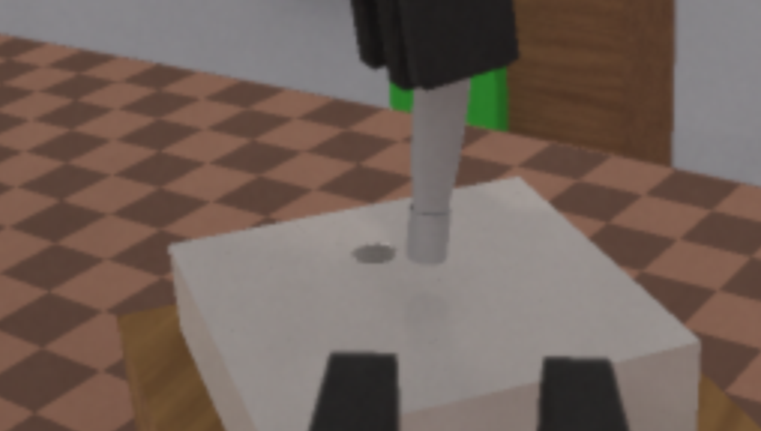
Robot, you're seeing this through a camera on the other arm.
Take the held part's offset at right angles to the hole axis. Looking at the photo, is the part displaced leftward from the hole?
No
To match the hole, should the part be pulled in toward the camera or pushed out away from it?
Pushed out
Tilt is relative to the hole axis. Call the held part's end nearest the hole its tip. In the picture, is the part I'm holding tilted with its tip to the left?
Yes
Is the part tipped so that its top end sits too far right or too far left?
right
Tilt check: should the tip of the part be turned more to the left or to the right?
right
